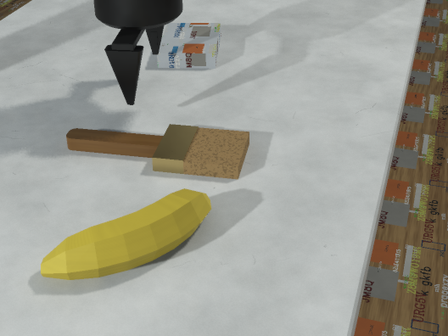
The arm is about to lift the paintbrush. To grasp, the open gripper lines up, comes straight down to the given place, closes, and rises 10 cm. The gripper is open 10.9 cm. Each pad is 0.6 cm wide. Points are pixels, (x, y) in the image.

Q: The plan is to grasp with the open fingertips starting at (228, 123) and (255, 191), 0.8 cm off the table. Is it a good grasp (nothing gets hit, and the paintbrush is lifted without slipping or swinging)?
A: No.
